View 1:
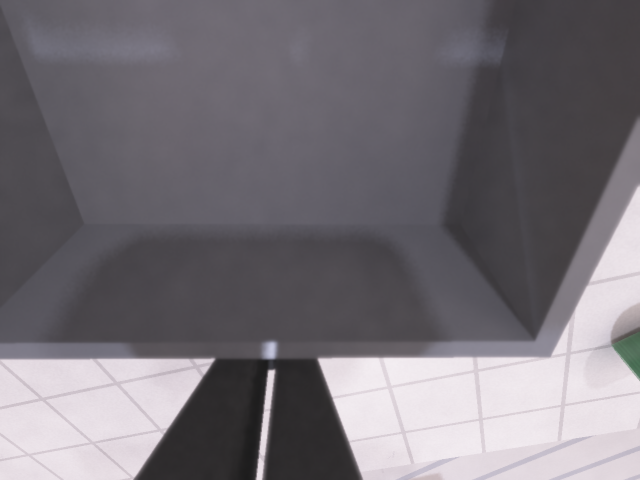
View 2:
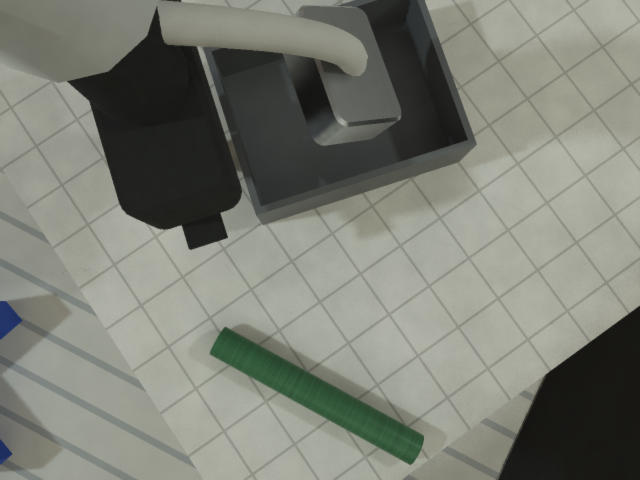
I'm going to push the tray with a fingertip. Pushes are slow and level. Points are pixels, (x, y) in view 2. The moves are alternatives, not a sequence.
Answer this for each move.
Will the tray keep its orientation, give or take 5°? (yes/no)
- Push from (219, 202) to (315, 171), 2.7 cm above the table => no
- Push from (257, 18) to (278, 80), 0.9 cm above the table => no
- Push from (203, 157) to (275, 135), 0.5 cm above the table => yes
